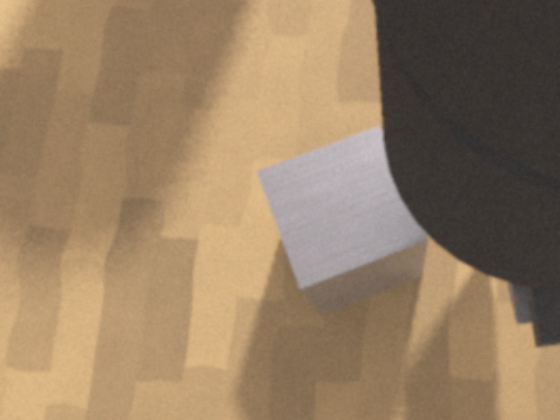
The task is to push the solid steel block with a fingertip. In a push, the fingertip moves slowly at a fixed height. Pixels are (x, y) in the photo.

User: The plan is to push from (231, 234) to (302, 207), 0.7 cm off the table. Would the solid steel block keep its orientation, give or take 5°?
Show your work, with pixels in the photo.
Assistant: In the photo, it goes mostly right.
The center of mass is at (347, 228). Projected to the push's height, it's at (351, 241).
The push's line passes above the center of mass.
Pushing right, above the center of mass, turns it clockwise.
Answer: No
